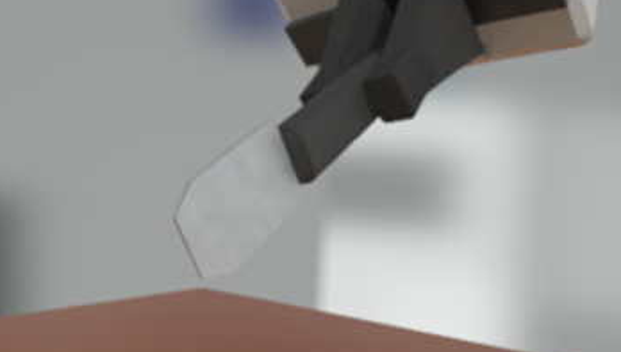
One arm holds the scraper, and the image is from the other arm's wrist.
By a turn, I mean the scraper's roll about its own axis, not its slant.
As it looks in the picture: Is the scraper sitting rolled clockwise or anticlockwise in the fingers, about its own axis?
Clockwise

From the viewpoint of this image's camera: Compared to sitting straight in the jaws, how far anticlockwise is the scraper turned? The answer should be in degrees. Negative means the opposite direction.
-3.1
